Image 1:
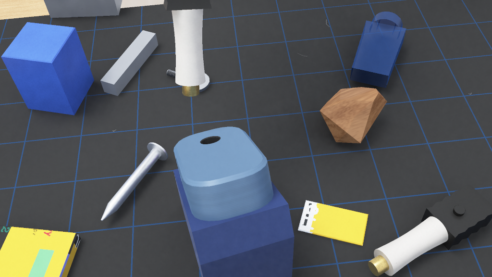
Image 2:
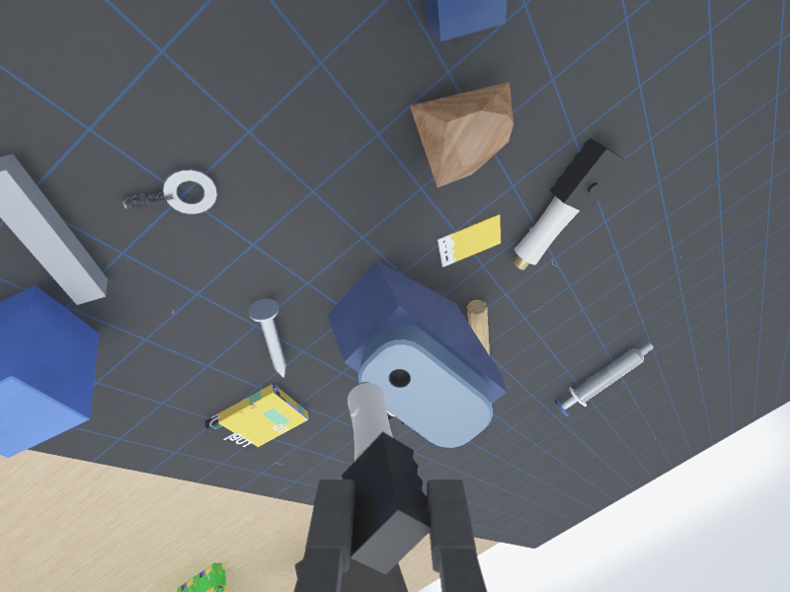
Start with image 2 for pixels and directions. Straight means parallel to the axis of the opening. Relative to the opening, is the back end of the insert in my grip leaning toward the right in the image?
Yes
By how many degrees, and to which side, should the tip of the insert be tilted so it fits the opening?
11° to the right
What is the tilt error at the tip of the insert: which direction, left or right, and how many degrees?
Left, 11°
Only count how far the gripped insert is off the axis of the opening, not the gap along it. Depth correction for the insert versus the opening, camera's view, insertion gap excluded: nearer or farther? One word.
farther
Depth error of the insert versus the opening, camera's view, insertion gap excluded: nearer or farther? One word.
nearer
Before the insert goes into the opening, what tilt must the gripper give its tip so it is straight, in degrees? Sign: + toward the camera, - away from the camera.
+4°
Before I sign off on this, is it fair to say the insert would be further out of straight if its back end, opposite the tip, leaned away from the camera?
No
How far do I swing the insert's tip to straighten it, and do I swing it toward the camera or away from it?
4°, toward the camera
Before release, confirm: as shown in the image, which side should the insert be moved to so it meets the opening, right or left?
Right
